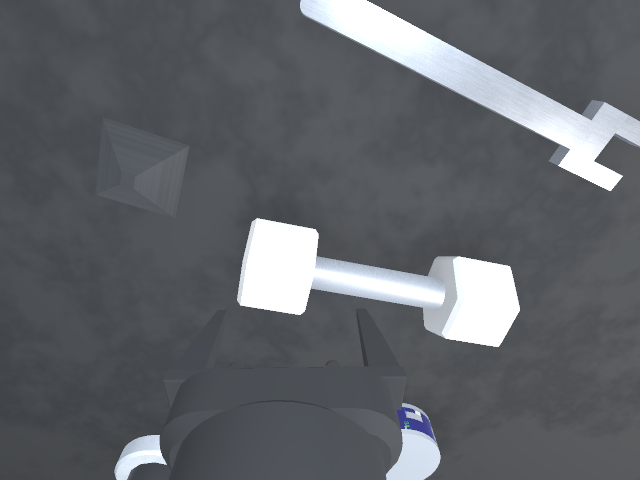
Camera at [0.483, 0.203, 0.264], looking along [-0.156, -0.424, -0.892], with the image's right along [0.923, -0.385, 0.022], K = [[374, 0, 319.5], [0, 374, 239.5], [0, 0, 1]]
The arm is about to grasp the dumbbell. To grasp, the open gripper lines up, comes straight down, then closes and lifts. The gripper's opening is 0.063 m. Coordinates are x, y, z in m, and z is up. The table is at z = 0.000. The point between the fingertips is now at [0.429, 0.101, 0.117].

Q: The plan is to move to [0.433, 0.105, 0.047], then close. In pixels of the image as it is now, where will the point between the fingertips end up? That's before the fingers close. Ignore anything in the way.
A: [299, 238]

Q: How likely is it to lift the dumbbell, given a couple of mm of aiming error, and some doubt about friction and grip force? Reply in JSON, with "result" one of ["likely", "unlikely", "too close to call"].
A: {"result": "unlikely"}

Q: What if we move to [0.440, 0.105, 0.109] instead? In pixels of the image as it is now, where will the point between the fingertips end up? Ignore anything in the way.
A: [308, 288]

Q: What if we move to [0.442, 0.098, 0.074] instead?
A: [317, 264]
